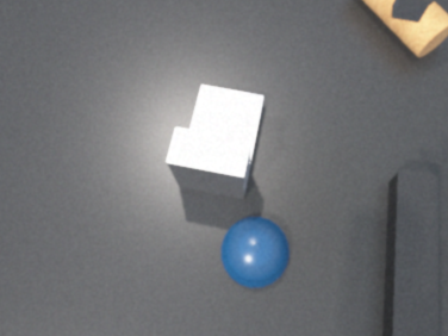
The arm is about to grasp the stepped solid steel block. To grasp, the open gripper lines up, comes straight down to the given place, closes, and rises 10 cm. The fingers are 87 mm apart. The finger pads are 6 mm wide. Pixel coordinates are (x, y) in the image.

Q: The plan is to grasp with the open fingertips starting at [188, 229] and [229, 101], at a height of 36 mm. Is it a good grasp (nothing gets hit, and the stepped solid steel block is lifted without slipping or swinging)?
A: Yes
